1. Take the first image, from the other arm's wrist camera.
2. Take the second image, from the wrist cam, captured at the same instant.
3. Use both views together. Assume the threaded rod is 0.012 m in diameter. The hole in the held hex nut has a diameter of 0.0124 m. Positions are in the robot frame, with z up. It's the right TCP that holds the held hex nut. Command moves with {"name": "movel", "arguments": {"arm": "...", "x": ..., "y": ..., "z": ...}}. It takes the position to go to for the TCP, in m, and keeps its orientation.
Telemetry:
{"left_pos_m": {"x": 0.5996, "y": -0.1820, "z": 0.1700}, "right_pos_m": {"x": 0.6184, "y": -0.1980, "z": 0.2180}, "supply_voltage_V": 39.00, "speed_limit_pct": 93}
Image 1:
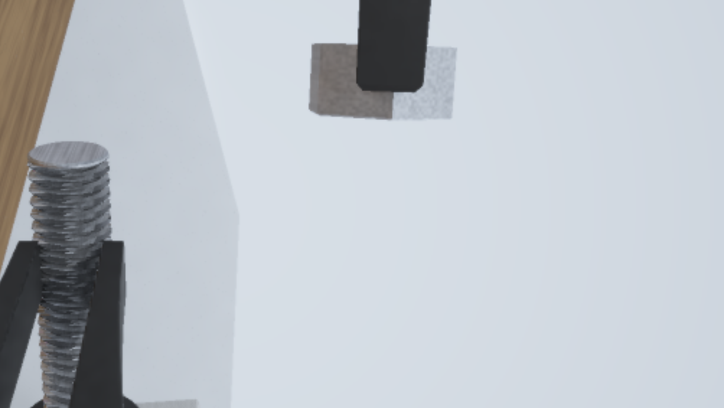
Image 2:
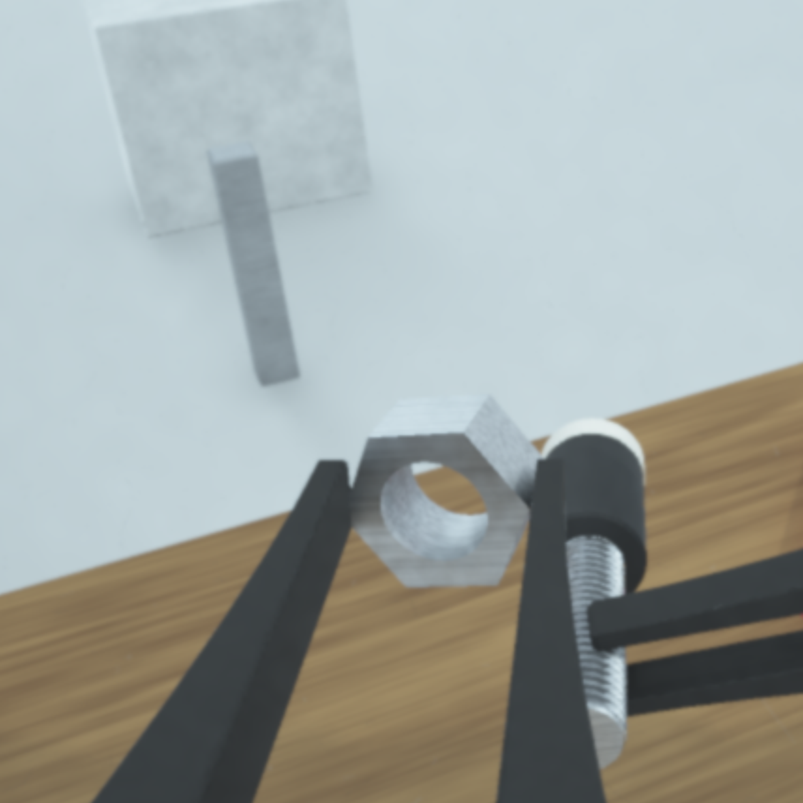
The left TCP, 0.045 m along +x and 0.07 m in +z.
{"name": "movel", "arguments": {"arm": "left", "x": 0.6446, "y": -0.1820, "z": 0.2400}}
